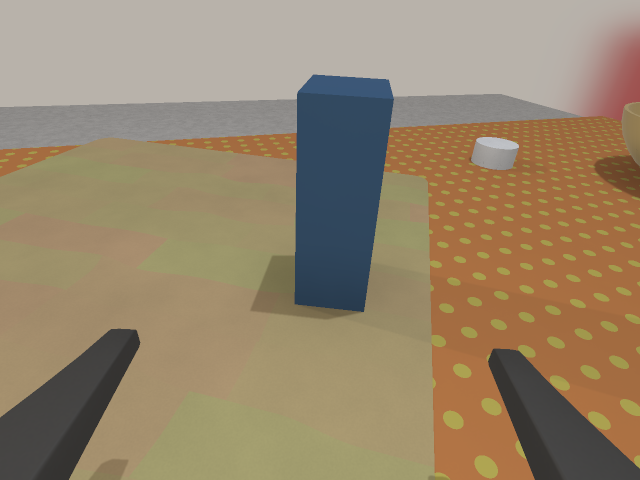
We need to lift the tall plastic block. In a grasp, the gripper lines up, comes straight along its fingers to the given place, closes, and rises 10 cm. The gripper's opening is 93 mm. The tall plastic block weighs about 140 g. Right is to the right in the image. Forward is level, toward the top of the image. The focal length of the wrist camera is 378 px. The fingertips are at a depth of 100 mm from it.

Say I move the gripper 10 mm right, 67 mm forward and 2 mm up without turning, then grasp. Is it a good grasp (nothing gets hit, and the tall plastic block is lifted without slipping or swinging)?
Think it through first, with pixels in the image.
Open fingertips: (227, 214) and (452, 226)
Their height above the table: 52 mm
Way in: clear.
Between the pads: nothing. They close 3 mm short of it.
Answer: No.
